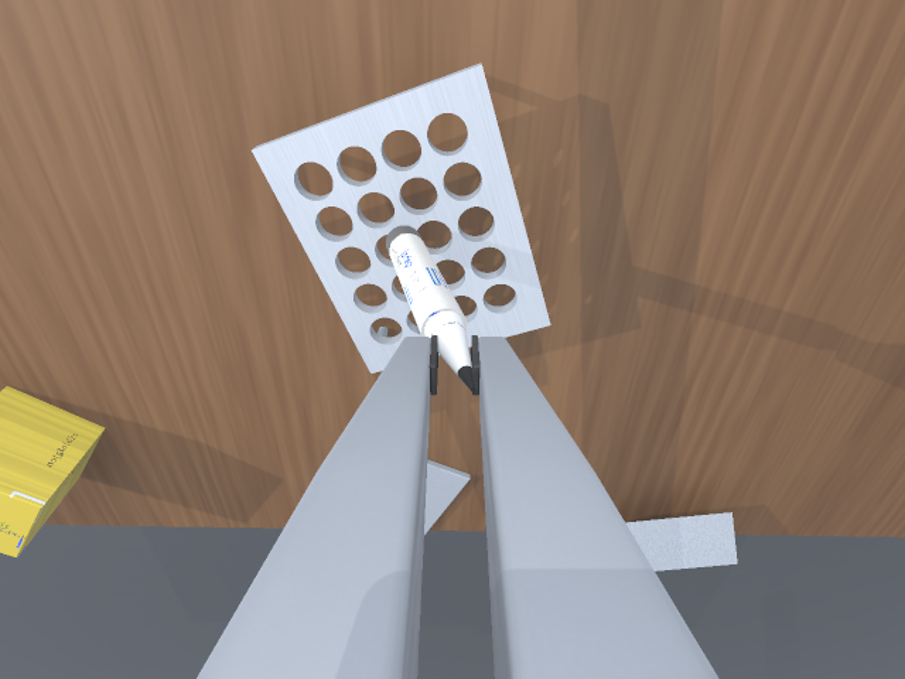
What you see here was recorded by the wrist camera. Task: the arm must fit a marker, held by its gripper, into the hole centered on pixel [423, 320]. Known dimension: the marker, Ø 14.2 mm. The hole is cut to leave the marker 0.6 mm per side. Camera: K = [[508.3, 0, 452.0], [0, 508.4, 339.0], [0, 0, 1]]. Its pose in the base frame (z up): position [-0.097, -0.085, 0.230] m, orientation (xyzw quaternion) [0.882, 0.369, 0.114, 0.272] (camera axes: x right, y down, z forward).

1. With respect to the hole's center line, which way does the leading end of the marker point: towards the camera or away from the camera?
Away

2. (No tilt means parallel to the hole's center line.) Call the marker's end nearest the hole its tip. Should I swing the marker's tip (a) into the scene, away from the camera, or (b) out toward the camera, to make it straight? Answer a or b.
b
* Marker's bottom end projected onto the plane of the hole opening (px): (404, 232)

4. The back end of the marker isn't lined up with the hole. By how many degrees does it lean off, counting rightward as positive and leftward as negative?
+15°

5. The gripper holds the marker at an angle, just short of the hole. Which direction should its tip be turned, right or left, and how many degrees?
Right, 15 degrees

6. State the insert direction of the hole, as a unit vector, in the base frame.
[0.00, 0.00, -1.00]

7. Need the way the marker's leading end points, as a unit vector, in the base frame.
[-0.18, -0.19, -0.97]
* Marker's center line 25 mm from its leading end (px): (415, 267)
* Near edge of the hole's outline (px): (425, 306)
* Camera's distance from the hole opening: 23.8 cm
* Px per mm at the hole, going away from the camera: 1.8
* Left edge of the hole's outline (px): (406, 318)

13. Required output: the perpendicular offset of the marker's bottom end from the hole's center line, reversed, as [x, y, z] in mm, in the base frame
[35.6, -26.3, 0.0]

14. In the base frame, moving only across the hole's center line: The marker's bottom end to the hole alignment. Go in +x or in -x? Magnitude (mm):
35.6 mm +x
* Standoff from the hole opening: 9.3 mm

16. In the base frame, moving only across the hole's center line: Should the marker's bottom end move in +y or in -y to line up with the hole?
-y

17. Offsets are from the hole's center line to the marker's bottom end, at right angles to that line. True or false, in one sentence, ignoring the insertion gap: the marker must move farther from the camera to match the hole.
True, it must move farther from the camera.

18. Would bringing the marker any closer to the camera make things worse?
Yes
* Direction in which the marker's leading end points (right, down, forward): [-0.26, -0.54, 0.80]
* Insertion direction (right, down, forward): [0.00, -0.56, 0.83]
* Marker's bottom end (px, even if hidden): (402, 241)
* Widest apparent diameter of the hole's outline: 33 px
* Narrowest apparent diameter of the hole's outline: 28 px
